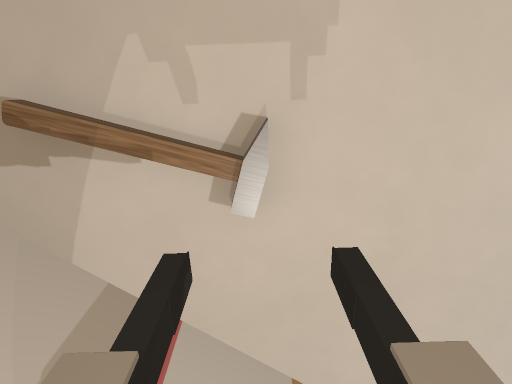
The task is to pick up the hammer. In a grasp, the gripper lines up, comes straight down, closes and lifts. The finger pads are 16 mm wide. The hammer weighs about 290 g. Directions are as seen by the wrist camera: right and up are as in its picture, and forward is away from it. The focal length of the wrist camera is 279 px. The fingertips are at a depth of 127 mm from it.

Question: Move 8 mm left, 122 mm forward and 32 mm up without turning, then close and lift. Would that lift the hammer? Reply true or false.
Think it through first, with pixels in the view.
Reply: Open fingertips: (213, 193) and (285, 191)
Their height above the table: 11 mm
Way in: clear.
The fingers overlap it by 10 mm from their tips.
Width at the pads: 26 mm
Once gripped, the pads press on it head-on.
Weight: about 290 g
Center of mass: (236, 171), 21 mm horizontally from the middle of where it's gripped
The pads can hold that.
Answer: true
